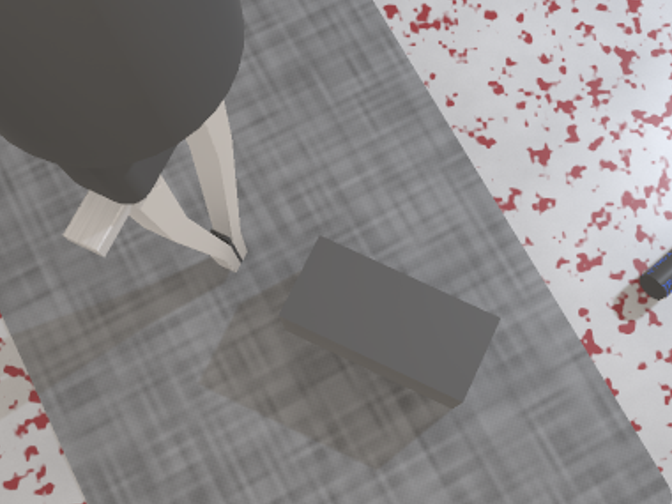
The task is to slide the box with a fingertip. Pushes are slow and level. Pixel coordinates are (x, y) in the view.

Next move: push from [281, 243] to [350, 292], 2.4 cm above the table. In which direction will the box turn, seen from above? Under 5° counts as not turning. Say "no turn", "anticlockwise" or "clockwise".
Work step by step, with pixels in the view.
In the view, it goes mostly right.
The center of mass is at [388, 324].
The push's line passes through the center of mass.
Pushing right, through the center of mass, slides it with almost no turn.
Answer: no turn
